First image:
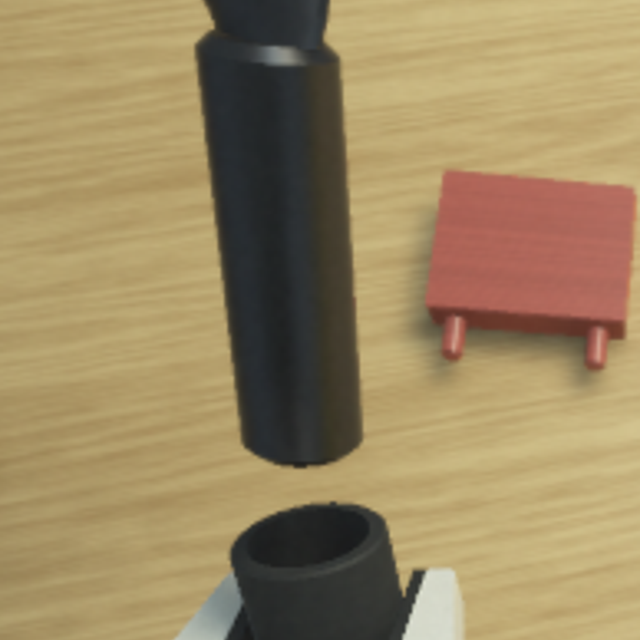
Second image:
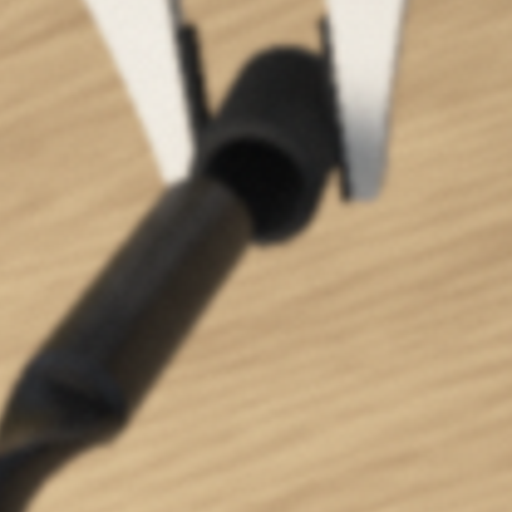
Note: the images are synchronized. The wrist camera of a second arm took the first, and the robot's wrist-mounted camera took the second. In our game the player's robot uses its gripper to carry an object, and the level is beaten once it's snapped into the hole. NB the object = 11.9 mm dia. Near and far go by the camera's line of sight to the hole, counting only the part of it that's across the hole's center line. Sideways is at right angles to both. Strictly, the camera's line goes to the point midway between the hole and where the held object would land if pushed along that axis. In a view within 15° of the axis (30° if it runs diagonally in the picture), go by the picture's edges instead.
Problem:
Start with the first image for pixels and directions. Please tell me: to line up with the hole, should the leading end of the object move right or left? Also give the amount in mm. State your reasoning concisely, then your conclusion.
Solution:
Leading end at (304, 447), hole at (309, 536)
Gap along the axis ≈ 12.0 mm
Pushed straight in, it lands at (329, 544)
Its miss has a component of 17.5 px right
Scale that way ≈ 9.65 px/mm
Offset = 17.5 / 9.65 = 1.8 mm
Answer: 1.8 mm left
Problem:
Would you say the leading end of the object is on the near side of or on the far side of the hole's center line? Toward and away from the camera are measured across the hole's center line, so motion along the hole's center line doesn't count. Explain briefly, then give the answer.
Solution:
The first image: leading end at (304, 447), hole at (309, 536)
The second image: leading end at (207, 219), hole at (254, 186)
Let g be the gap along the axis, d the offset away from the first image's camera, and s the offset to the right in the first image
s ≈ 1.8 mm
In the first image it looks 9.3 mm out along the axis: 0.88 g + 0.47 d = 9.3
In the second image it looks -3.2 mm across the axis (right is positive): 0.87 d - 0.49 s = -3.2
Solving: g = 12.0 mm, d = -2.7 mm
Answer: Near side
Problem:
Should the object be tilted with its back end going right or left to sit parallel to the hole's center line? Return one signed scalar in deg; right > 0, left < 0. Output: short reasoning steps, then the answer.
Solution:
Leading end at (304, 447)
30 mm back along its center line: (278, 154)
If it were straight, that would be at (229, 153)
The difference has a component of 47.3 px right
At about 11.73 px/mm, that's 47.3 / 11.73 = 4.0 mm
Its back end leans asin(4.0 / 30) = 8° that way, so its leading end points left
Answer: -8
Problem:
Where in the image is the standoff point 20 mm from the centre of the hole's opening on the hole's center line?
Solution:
(265, 370)
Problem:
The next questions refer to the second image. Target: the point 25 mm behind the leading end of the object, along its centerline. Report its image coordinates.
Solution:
(125, 329)
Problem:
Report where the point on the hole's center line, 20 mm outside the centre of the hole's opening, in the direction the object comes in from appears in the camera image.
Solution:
(218, 261)
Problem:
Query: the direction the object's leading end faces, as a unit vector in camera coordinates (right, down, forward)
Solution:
[0.23, -0.65, 0.72]
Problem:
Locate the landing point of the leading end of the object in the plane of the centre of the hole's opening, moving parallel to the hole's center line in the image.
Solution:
(229, 175)
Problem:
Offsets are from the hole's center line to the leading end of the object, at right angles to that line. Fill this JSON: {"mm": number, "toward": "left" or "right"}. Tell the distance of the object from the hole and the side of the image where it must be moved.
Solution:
{"mm": 3.2, "toward": "right"}
